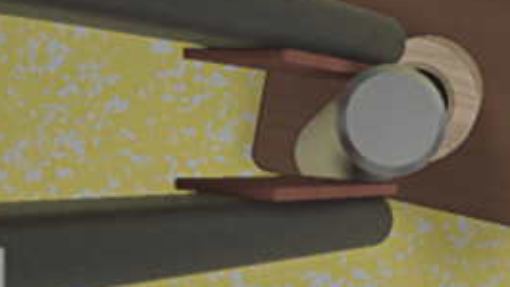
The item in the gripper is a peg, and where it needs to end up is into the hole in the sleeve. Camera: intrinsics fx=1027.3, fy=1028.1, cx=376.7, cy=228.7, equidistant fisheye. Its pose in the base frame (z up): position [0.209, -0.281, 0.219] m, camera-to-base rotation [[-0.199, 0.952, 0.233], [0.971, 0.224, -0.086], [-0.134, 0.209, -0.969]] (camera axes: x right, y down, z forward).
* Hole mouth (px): x=414, y=101
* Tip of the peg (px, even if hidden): x=332, y=153
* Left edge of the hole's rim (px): x=381, y=101
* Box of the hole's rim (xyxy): [381, 68, 448, 134]
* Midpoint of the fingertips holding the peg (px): x=355, y=129
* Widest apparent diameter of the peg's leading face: 62 px
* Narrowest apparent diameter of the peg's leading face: 62 px
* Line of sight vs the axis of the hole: 8 degrees
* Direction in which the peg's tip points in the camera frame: [-0.16, -0.01, 0.99]
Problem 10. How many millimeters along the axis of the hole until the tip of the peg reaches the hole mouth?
Hard to tell from nearly end-on: probably 24 to 44 mm. A side view would help.
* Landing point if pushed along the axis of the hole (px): x=358, y=133
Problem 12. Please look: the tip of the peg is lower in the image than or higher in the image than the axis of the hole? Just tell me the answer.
Lower
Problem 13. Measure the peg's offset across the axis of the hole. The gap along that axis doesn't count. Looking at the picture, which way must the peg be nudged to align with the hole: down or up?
Up
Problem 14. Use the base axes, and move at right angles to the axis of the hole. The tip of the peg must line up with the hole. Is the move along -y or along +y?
+y
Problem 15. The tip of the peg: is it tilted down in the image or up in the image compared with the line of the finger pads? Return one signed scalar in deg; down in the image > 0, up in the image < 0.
5
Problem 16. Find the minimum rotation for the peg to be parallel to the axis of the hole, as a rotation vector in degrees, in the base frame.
[14, 15, 0]
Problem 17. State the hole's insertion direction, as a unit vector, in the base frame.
[0.00, 0.00, -1.00]
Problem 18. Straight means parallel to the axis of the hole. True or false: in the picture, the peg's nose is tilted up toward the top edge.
False
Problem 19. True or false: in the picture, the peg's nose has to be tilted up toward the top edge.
True
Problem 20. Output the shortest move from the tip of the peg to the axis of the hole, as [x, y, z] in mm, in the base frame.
[-8.0, 9.1, 0.0]
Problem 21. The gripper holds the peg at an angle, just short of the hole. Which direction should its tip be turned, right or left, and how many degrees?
Right, 17 degrees
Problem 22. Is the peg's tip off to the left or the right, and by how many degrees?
The left, 17°
